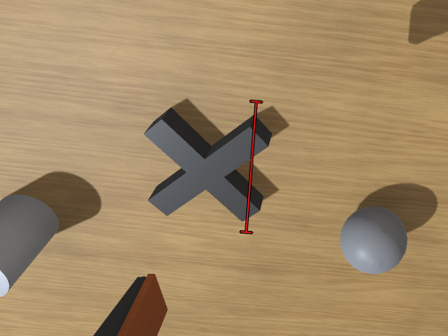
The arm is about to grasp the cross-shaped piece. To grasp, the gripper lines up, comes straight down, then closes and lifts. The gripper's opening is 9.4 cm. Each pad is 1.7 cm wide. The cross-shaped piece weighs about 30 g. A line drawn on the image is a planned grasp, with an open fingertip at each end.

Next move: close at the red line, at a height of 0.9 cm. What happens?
It's held firmly, and lifts cleanly.
